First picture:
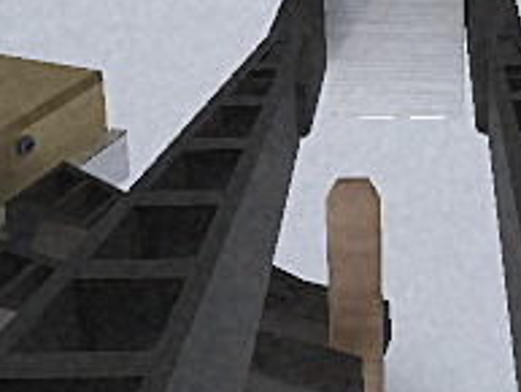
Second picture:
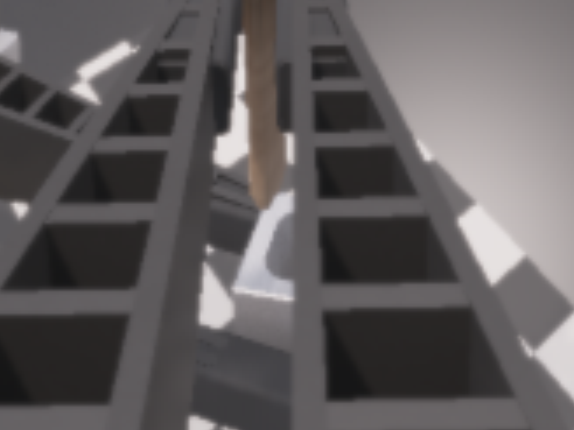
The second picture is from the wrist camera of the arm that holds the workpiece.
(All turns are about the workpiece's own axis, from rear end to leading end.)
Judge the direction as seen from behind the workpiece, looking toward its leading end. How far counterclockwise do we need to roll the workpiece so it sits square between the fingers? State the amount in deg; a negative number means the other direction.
+20.0
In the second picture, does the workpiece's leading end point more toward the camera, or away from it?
Away
